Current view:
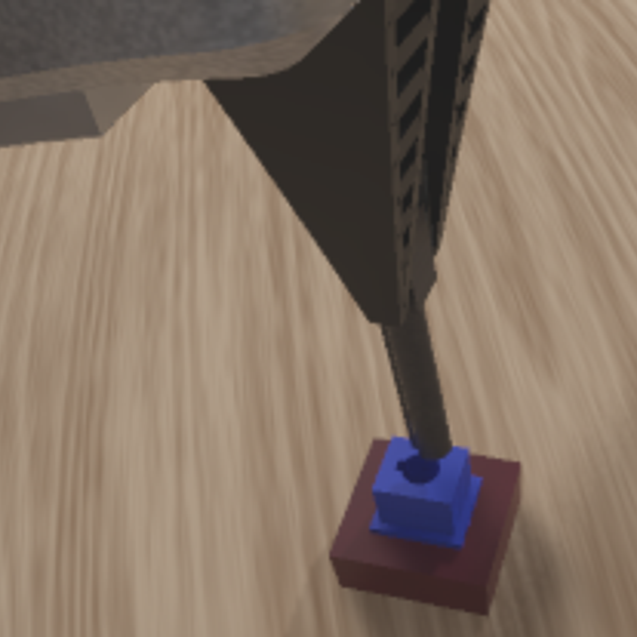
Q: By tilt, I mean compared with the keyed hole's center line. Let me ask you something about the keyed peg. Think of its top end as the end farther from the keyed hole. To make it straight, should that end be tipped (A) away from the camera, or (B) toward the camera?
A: B

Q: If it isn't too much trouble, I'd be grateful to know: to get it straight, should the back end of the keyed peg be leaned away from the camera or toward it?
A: Toward

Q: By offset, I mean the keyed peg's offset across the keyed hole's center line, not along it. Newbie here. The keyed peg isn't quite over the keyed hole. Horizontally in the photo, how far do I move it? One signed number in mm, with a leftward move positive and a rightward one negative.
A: +3.7 mm

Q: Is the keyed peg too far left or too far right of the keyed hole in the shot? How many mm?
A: Right, 3.7 mm

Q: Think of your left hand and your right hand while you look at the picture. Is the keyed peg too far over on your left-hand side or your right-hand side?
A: It's too far over on the right-hand side.

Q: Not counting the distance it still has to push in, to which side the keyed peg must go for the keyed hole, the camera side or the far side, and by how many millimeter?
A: To the camera side, 1.5 mm.

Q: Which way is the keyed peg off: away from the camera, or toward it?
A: away

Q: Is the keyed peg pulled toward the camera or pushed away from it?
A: pushed

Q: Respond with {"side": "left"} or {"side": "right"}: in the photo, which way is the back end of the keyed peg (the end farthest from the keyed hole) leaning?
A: {"side": "left"}

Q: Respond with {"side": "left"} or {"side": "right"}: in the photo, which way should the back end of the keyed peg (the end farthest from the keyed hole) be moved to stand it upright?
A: {"side": "right"}

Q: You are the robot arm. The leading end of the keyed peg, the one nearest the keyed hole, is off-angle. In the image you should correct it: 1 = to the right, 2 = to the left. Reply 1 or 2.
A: 2
